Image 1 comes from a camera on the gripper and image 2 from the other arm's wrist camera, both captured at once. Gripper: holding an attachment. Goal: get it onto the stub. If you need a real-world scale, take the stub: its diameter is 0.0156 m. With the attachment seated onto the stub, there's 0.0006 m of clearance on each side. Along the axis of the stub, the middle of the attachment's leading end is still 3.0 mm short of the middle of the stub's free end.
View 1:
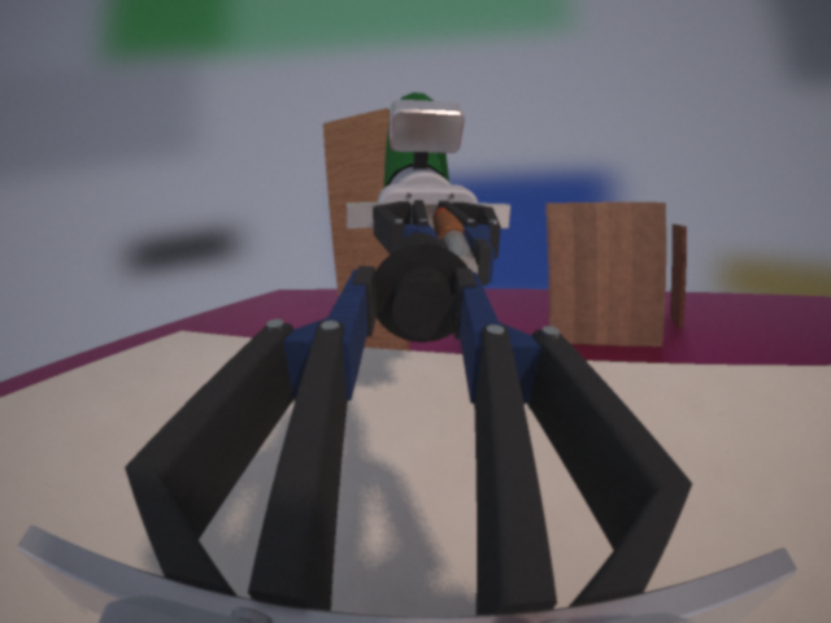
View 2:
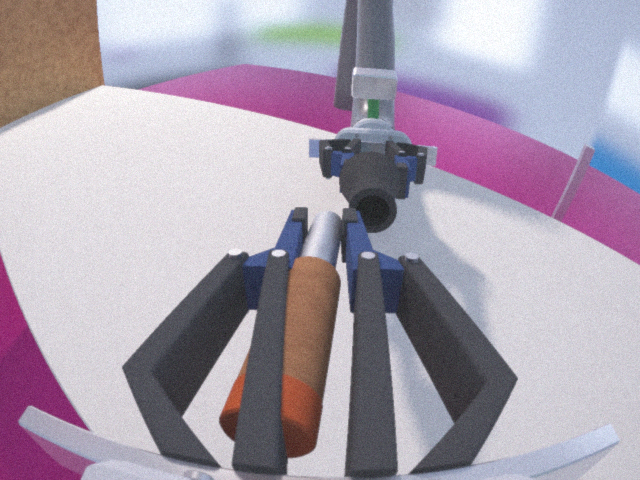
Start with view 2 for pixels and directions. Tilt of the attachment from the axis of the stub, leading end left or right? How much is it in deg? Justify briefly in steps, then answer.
Leading end at (372, 211)
50 mm back along its center line: (370, 181)
If it were straight, that would be at (371, 183)
The difference has a component of 1.5 px left
At about 1.56 px/mm, that's 1.5 / 1.56 = 1.0 mm
Its back end leans asin(1.0 / 50) = 1° that way, so its leading end points right
Final answer: right, 1 degree

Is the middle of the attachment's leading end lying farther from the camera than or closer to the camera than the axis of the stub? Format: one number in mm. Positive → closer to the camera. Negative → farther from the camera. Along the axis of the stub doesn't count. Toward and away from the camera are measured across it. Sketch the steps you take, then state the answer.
View 2: leading end at (372, 211), stub at (327, 225)
View 1: leading end at (419, 256), stub at (462, 270)
Let g be the gap along the axis, d the offset away from view 2's camera, and s the offset to the right in view 2
s ≈ 21.3 mm
In view 2 it looks 12.8 mm out along the axis: 0.41 g - 0.9 d + 0.15 s = 12.8
In view 1 it looks -12.6 mm out along the axis: 0.36 g + 0.9 d - 0.24 s = -12.6
Solving: g = 2.7 mm, d = -9.4 mm
Final answer: 9.4

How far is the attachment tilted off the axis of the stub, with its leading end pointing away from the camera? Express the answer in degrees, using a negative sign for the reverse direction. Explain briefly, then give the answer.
Leading end at (372, 211)
50 mm back along its center line: (370, 181)
If it were straight, that would be at (371, 183)
The difference has a component of 1.8 px closer to the camera
At about 1.5 px/mm, that's 1.8 / 1.5 = 1.2 mm
Its back end leans asin(1.2 / 50) = 1° that way, so its leading end points farther from the camera
Final answer: 1

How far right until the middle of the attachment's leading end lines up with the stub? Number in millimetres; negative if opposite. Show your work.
Leading end at (372, 211), stub at (327, 225)
Gap along the axis ≈ 3.0 mm
Pushed straight on, it lands at (372, 213)
Its miss has a component of 43.2 px right
Scale that way ≈ 2.03 px/mm
Offset = 43.2 / 2.03 = 21.3 mm
Final answer: -21.3
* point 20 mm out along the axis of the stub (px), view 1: (467, 285)
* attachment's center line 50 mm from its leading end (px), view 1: (422, 295)
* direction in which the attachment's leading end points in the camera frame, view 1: [-0.02, -0.41, 0.91]
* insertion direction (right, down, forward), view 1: [0.00, -0.43, 0.90]
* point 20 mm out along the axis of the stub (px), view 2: (331, 211)
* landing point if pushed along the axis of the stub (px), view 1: (419, 254)

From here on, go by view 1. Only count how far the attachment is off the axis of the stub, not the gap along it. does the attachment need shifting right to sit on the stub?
yes

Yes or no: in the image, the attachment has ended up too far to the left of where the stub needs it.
Yes

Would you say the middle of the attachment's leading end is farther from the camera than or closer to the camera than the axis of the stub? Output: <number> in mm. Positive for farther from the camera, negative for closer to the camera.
-12.1

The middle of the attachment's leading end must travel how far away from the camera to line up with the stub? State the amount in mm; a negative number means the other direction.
12.1
